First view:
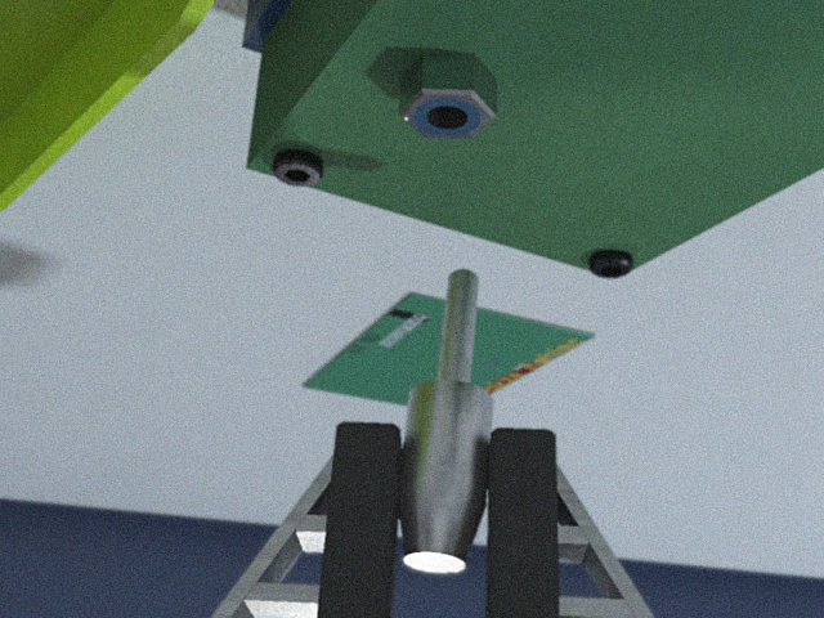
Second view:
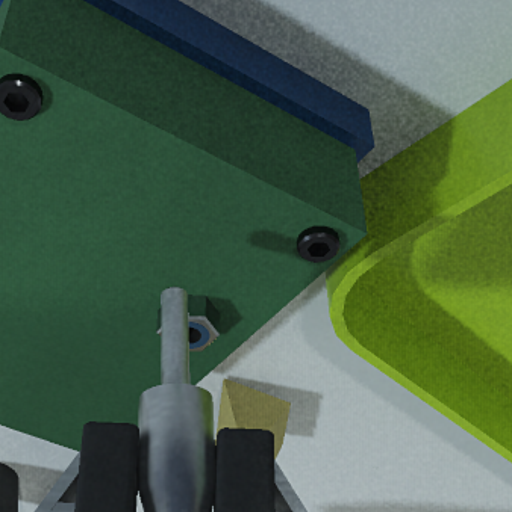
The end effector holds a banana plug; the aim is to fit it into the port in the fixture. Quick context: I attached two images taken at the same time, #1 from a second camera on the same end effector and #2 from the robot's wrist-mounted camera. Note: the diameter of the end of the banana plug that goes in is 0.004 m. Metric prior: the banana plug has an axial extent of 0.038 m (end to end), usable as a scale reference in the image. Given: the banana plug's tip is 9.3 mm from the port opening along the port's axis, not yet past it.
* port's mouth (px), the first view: [447, 117]
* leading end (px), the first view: [464, 274]
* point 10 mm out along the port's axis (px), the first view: [443, 194]
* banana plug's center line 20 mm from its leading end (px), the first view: [450, 414]
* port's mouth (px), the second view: [187, 335]
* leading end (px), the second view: [174, 291]
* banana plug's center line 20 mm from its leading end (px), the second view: [176, 413]
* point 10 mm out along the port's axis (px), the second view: [186, 381]
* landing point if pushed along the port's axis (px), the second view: [176, 246]
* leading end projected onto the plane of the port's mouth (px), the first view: [466, 211]

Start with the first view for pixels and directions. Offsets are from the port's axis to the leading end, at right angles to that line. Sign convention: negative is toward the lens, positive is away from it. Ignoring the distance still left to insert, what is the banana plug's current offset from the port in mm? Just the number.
22

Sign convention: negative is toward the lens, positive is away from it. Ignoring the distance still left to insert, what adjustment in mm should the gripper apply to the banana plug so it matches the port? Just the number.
-22

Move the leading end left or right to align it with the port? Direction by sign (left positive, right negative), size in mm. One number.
3

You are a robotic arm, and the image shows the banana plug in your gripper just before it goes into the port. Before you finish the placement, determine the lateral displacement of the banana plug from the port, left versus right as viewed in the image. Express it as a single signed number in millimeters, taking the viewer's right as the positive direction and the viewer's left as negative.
+3 mm

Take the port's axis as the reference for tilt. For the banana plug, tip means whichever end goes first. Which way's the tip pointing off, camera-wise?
Away from the camera.

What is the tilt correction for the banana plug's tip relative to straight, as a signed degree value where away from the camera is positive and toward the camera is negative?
-8°

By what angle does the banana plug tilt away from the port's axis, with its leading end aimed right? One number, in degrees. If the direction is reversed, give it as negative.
3
